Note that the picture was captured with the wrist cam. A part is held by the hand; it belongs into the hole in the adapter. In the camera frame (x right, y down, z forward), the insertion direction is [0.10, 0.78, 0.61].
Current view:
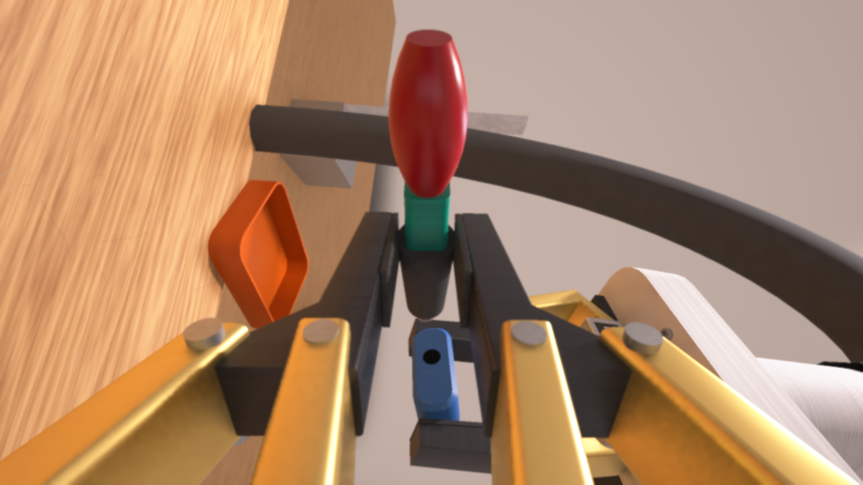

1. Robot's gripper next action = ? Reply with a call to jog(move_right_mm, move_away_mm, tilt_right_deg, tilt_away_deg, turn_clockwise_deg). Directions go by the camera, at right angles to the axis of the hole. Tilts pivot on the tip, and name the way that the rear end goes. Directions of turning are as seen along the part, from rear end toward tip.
jog(-0.1, -1.5, -5, 10, 0)
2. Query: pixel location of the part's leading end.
(425, 314)
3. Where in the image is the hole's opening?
(431, 356)
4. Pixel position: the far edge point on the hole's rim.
(430, 349)
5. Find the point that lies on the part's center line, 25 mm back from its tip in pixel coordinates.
(426, 261)
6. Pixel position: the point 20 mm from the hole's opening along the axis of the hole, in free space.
(425, 316)
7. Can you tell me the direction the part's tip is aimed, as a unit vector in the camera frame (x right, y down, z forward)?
[-0.02, 0.68, 0.73]
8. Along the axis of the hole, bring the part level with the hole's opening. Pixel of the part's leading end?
(431, 352)
